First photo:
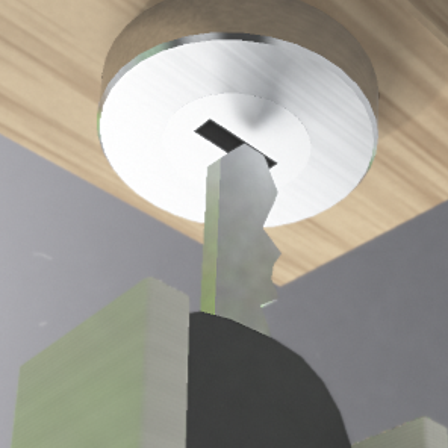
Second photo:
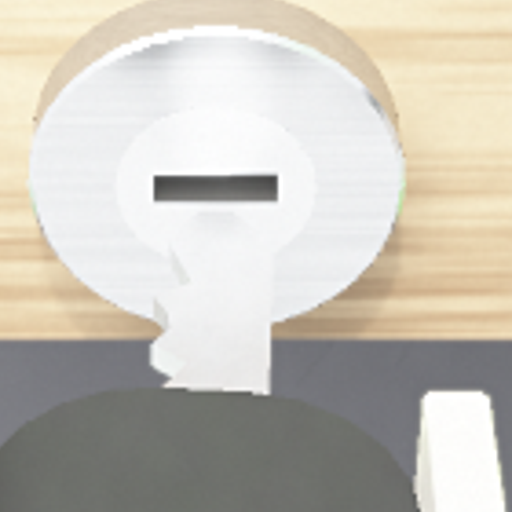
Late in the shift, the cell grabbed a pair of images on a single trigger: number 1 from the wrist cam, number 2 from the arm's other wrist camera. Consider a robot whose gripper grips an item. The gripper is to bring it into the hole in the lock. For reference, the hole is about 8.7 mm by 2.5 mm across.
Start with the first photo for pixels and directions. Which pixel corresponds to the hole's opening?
[236, 147]
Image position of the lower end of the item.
[247, 154]
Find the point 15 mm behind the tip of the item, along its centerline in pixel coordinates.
[243, 298]
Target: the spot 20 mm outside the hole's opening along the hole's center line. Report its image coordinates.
[222, 334]
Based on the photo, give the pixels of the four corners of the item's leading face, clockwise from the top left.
[230, 152], [244, 143], [263, 155], [249, 164]
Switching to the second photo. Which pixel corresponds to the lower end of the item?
[216, 222]
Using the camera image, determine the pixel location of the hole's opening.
[215, 188]
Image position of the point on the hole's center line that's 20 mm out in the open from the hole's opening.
[216, 383]
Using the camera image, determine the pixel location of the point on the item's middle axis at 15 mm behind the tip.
[206, 368]
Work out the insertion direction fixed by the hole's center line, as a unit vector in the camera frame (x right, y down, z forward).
[0.05, -0.50, 0.86]
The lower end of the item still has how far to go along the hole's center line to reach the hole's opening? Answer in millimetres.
1.8 mm
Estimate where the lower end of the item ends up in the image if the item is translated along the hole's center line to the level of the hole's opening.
[215, 207]
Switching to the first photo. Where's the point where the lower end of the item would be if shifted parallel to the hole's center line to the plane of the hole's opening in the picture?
[248, 138]
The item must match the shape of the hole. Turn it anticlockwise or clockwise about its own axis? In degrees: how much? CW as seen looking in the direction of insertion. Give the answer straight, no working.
1 degree anticlockwise
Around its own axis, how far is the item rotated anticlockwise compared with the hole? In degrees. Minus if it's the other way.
-1
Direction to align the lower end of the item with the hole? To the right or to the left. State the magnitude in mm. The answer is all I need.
1.0 mm left
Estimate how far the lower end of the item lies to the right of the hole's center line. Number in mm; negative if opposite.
1.0
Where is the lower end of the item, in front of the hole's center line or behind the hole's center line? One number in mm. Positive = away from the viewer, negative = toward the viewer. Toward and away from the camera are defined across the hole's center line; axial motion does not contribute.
-1.3
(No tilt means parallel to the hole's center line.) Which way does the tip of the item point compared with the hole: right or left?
Left
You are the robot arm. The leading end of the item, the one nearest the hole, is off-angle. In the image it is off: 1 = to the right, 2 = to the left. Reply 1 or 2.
2
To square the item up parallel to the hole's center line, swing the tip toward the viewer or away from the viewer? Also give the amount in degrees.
2 degrees away
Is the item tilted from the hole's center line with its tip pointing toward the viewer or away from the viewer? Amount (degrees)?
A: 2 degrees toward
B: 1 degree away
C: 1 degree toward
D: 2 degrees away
A
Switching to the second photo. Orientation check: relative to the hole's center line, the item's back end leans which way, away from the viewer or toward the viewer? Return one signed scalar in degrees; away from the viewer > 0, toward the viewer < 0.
0
